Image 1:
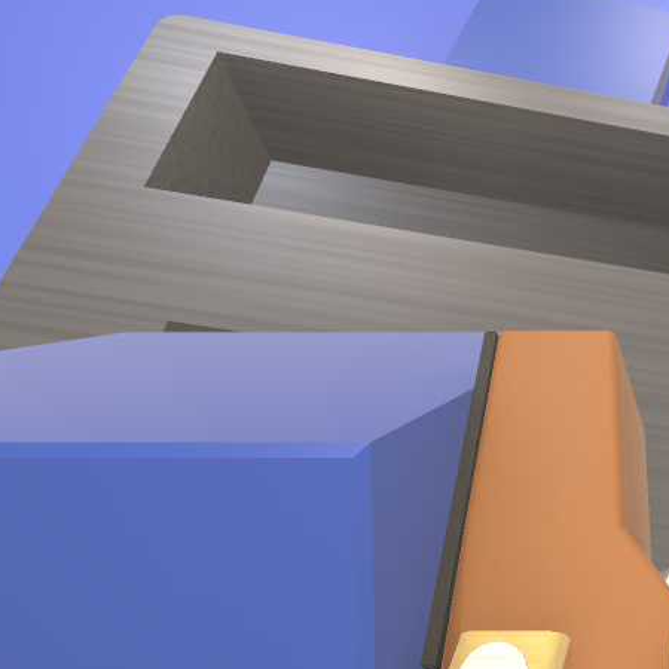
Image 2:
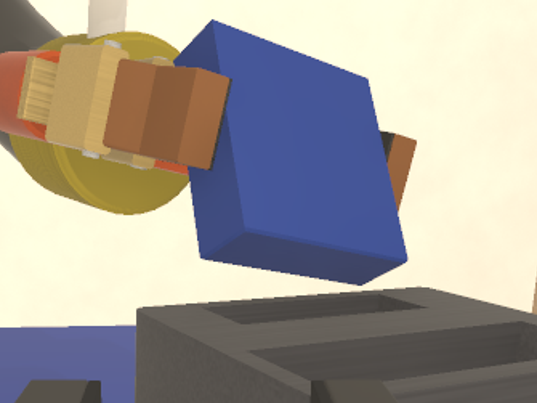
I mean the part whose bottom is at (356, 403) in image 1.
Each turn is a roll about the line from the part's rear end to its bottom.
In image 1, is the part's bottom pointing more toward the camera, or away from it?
Away
